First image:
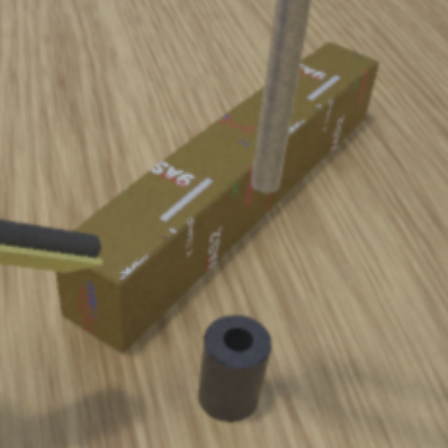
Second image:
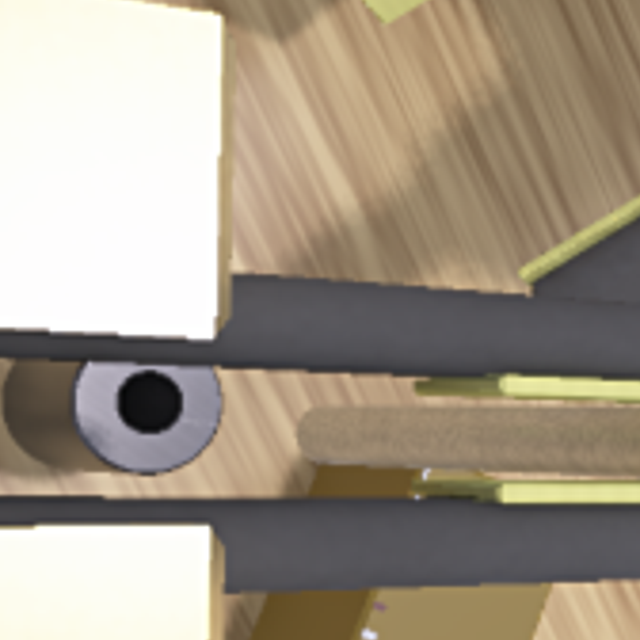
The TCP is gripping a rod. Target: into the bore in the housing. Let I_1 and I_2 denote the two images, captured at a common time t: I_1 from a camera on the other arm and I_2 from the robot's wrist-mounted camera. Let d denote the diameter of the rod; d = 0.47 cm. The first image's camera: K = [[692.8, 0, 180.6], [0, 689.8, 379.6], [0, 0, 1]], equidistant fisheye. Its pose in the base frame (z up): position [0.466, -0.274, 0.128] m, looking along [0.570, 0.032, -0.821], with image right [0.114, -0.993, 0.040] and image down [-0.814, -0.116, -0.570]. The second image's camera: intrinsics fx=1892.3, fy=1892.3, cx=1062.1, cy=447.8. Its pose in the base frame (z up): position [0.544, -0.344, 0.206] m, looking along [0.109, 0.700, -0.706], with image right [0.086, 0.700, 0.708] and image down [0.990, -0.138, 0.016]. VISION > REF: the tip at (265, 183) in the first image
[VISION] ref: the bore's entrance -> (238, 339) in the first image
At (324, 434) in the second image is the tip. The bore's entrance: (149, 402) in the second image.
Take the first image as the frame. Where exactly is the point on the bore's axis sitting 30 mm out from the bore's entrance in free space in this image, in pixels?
(257, 228)
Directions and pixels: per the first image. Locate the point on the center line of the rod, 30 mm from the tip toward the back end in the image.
(291, 15)
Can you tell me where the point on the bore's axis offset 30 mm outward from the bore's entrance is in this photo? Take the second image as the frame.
(284, 401)
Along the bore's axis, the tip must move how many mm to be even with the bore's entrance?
37.6 mm
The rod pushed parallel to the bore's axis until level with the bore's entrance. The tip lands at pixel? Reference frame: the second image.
(150, 430)
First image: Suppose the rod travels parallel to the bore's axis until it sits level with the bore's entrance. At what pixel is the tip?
(240, 329)
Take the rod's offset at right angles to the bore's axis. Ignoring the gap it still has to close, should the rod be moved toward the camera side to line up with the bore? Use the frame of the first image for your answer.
Yes
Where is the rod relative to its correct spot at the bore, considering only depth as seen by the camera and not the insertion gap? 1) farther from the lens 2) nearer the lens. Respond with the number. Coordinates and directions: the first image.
1
